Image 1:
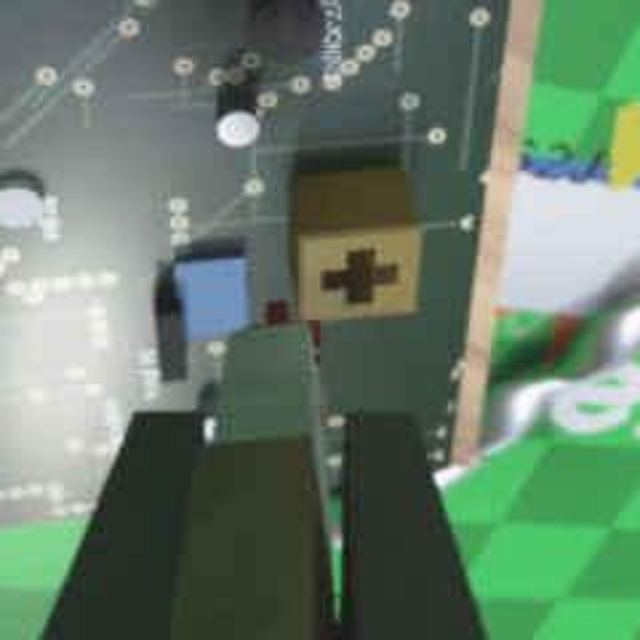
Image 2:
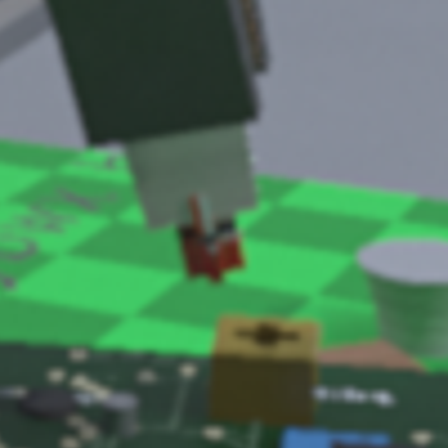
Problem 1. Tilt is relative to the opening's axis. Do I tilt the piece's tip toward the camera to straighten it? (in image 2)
Yes.

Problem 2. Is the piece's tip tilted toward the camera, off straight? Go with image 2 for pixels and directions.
No.

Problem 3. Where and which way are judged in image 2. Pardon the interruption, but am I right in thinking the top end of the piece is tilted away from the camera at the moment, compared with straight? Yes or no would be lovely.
No

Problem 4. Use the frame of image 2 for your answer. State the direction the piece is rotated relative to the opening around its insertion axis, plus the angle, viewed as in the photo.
counterclockwise, 6.1°

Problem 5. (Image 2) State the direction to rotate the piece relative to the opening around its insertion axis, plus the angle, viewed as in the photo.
clockwise, 6.1°

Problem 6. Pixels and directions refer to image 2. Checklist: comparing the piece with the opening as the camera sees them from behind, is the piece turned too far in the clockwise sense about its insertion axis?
No

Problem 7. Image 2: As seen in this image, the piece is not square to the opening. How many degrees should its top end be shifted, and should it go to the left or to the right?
13.7 degrees, to the right

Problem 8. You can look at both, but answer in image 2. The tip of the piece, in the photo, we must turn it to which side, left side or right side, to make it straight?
left

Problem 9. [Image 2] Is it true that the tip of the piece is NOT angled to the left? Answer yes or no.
yes

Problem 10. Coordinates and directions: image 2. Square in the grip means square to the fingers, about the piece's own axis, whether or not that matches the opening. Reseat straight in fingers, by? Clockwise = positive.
+7.1°

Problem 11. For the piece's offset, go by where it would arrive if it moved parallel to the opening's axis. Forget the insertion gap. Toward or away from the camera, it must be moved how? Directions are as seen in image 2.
Away from the camera

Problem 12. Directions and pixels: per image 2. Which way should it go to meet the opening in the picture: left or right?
Right
